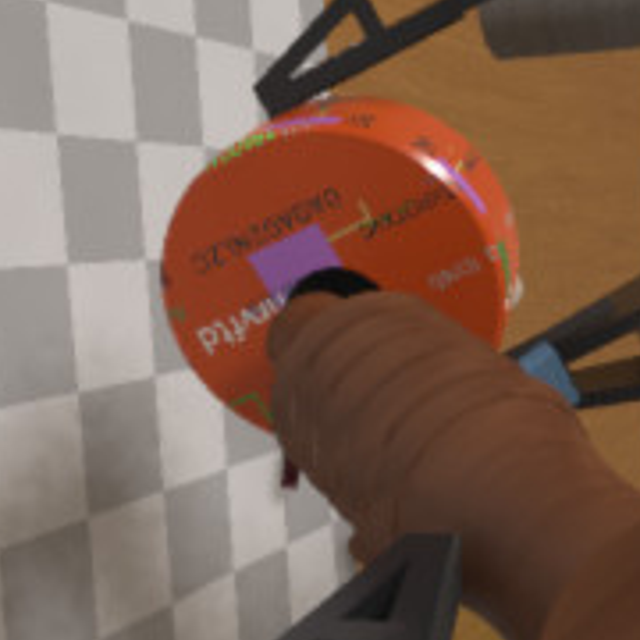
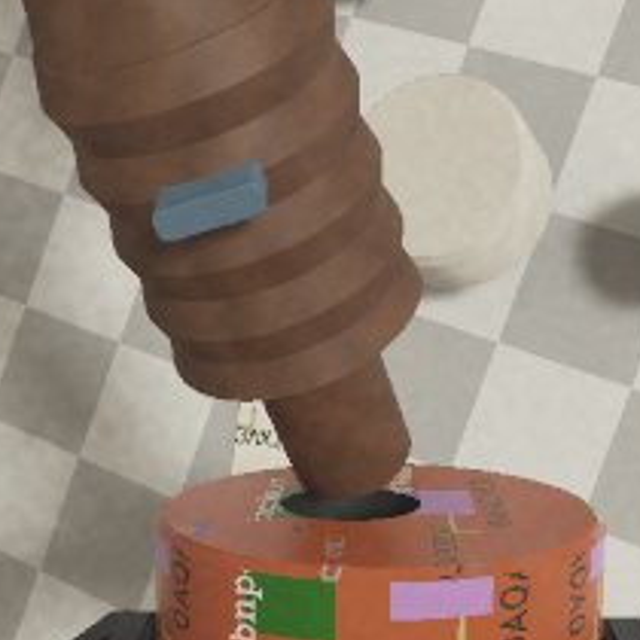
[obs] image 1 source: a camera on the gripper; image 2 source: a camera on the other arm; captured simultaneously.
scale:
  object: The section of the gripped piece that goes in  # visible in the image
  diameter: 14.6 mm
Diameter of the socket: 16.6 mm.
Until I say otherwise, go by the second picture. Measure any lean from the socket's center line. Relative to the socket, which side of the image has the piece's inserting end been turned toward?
Right
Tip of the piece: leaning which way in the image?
Right
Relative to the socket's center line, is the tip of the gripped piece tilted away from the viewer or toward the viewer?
away
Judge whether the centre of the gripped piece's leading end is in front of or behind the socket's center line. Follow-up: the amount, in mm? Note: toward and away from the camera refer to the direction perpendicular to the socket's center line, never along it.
3.4 mm behind
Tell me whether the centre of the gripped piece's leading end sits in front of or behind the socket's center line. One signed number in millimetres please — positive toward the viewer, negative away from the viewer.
-3.4
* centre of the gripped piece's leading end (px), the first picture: (311, 337)
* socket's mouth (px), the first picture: (338, 319)
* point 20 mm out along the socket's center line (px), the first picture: (307, 369)
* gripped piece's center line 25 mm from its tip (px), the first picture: (382, 399)
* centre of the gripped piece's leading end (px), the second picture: (354, 459)
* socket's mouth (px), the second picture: (350, 503)
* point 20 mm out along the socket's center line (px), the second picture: (352, 334)
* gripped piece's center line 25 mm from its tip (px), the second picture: (286, 291)
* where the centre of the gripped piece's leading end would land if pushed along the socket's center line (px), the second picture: (354, 496)
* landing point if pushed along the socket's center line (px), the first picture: (318, 327)
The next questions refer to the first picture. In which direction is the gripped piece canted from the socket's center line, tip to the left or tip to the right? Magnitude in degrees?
35° left
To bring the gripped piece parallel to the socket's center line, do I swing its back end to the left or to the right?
left
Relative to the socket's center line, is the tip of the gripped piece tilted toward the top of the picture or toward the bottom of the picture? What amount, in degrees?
2° up
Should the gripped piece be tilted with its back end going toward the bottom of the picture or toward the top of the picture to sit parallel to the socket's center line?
up
